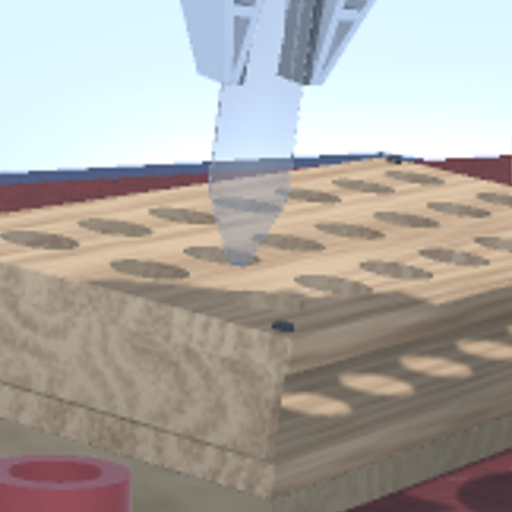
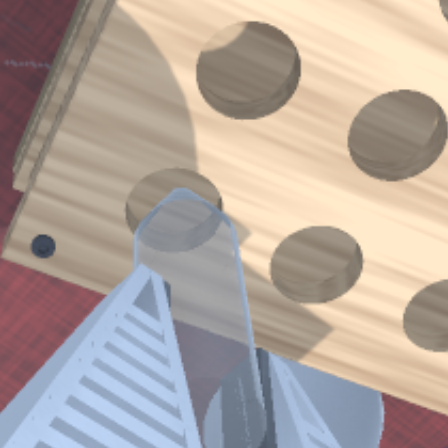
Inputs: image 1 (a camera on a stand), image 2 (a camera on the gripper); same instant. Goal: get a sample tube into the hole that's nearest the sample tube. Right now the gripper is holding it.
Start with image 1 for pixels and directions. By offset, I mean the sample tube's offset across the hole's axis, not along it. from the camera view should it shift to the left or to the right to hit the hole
to the right
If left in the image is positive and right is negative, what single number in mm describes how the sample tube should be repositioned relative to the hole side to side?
-5.9 mm
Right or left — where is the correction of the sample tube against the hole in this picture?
Right
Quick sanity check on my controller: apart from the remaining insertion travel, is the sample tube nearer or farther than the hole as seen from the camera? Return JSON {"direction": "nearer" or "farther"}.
{"direction": "farther"}
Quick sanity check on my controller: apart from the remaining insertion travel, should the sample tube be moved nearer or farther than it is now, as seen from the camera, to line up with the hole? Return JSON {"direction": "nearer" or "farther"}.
{"direction": "nearer"}
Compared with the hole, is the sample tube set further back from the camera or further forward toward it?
Further back
